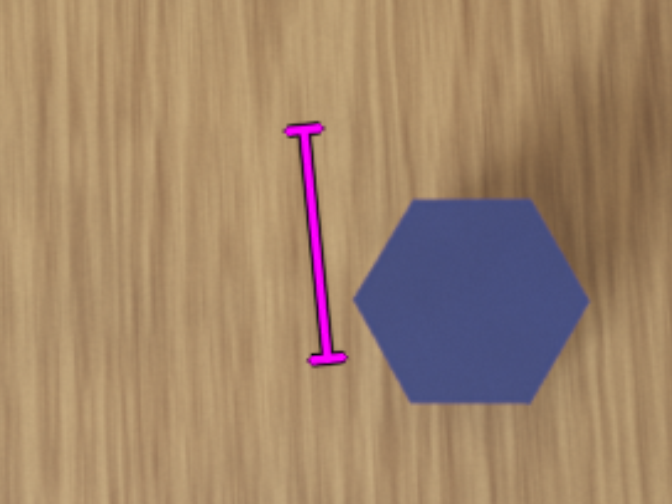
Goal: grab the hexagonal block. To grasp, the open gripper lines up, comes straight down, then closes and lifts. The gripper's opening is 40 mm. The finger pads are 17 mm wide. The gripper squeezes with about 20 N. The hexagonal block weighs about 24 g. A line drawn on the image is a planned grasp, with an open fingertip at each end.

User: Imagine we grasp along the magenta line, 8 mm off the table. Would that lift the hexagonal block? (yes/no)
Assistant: no
